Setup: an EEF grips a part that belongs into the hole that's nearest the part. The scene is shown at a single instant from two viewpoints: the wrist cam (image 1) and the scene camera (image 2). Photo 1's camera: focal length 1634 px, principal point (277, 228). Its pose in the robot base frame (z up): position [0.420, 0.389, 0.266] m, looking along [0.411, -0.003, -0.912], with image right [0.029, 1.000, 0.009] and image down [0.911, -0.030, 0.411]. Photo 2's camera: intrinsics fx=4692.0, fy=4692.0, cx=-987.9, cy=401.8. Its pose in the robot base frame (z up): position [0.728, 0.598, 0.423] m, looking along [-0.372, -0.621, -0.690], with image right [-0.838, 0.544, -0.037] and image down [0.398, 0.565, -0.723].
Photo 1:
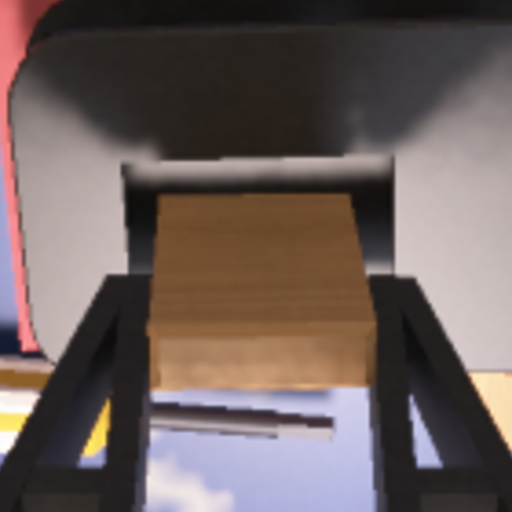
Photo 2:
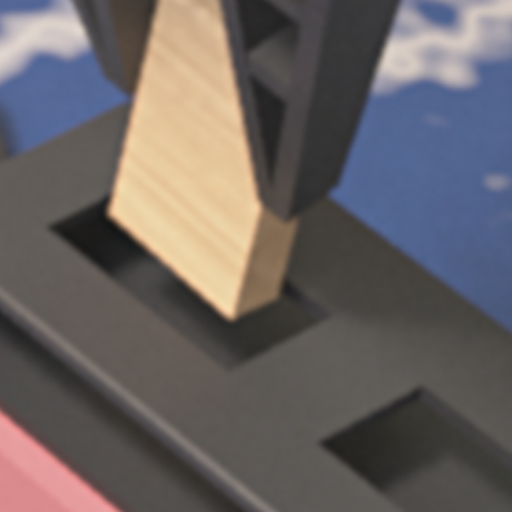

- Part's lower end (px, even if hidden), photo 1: (254, 220)
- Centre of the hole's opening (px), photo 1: (260, 226)
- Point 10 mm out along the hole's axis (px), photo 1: (260, 276)
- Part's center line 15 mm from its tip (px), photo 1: (258, 290)
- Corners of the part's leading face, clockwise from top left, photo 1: (169, 200), (339, 198), (338, 239), (169, 241)
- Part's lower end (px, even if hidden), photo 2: (191, 261)
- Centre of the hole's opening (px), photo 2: (187, 271)
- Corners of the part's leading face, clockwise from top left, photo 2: (120, 221), (152, 207), (262, 301), (230, 316)
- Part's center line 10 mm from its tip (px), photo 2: (211, 177)
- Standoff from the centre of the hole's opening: 0 mm
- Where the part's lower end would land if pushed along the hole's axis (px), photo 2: (190, 264)
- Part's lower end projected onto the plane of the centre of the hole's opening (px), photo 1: (254, 218)
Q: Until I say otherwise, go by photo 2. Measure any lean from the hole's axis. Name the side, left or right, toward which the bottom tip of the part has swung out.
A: left
